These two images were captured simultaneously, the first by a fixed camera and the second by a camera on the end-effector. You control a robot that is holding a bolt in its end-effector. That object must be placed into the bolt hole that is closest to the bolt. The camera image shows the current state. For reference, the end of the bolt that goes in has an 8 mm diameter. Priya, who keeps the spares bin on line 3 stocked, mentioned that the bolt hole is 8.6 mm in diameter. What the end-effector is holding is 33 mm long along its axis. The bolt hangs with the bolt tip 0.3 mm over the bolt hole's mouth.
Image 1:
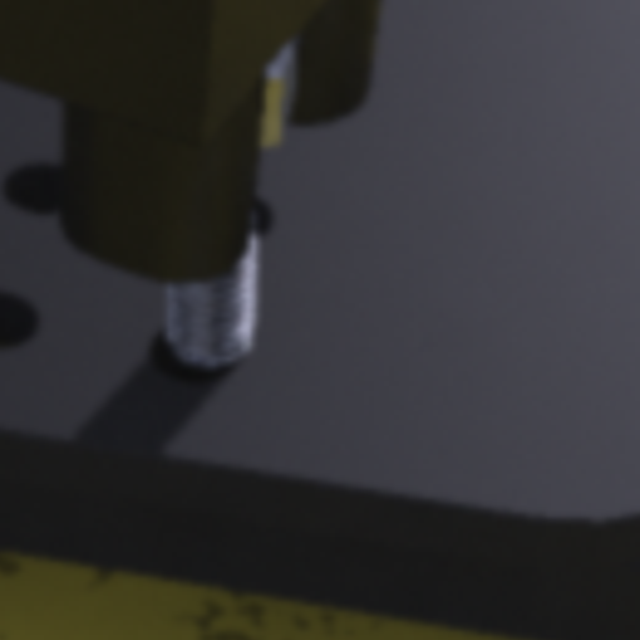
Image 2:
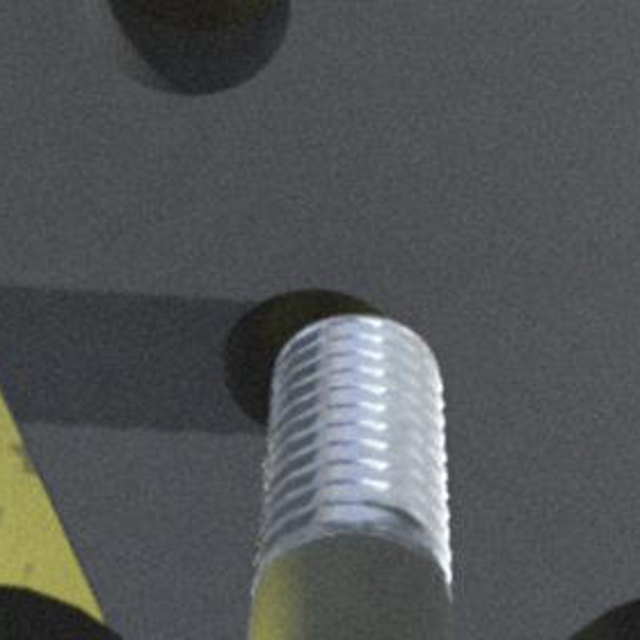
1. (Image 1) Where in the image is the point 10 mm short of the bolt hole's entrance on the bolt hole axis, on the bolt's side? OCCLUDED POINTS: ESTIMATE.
(201,269)
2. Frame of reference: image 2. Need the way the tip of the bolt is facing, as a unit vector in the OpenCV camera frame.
[0.00, -0.44, 0.90]
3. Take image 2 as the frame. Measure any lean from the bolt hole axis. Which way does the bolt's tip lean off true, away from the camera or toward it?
Away
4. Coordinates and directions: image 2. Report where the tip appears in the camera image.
(356,380)
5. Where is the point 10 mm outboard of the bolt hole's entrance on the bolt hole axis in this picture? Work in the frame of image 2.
(309,512)
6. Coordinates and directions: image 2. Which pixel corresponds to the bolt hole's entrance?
(314,365)
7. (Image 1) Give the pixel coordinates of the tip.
(209,339)
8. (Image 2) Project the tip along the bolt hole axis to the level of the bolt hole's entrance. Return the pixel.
(356,376)
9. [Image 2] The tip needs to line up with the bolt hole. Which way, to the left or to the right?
left
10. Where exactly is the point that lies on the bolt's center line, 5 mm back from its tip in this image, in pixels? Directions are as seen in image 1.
(210,298)
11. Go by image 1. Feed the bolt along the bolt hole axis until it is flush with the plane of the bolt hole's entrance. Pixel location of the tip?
(209,342)
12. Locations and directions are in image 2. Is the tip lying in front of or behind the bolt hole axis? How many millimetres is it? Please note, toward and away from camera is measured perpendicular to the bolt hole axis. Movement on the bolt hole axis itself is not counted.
behind, 1 mm
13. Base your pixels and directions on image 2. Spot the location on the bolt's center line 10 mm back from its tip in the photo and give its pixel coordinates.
(353,520)
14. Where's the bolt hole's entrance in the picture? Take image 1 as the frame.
(194,352)
